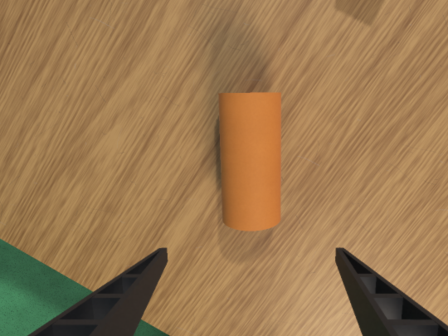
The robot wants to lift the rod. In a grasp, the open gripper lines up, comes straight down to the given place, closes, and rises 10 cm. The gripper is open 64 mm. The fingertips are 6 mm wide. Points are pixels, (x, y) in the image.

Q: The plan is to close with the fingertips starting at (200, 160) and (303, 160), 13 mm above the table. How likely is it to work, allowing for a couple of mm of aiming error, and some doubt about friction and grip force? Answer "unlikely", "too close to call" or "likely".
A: likely
